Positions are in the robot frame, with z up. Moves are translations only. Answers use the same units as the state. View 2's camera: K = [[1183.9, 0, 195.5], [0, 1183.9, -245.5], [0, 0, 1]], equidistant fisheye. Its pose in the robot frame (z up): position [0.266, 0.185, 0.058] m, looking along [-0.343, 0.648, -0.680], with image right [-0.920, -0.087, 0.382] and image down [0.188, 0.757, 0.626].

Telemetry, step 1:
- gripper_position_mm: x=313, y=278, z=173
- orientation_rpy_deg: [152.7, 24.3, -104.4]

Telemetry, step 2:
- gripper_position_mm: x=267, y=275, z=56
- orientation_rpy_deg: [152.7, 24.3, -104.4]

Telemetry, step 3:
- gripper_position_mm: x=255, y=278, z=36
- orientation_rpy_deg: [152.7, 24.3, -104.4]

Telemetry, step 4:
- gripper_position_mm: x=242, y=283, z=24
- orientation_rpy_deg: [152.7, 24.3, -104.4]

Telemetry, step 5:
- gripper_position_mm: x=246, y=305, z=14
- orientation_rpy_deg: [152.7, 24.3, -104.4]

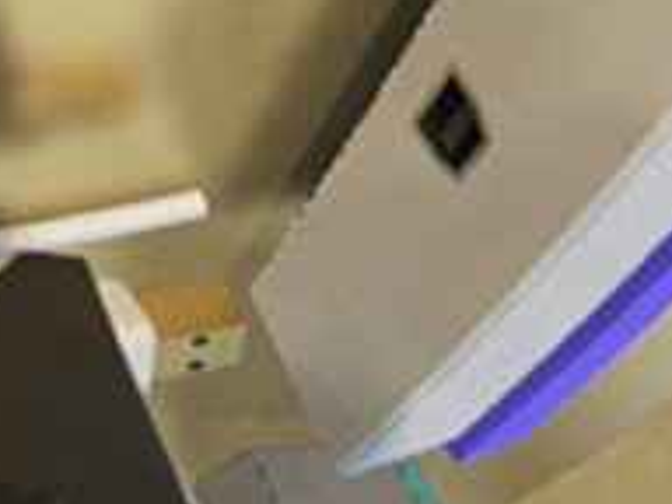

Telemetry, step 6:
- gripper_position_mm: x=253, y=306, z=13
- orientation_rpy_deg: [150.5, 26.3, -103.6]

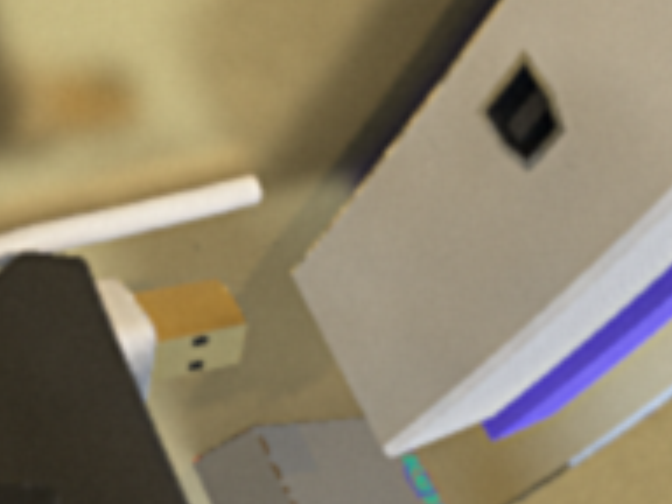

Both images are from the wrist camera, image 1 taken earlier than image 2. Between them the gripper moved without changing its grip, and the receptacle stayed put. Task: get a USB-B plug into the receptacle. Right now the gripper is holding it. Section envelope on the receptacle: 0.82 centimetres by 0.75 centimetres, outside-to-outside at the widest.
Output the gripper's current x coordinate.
253 mm
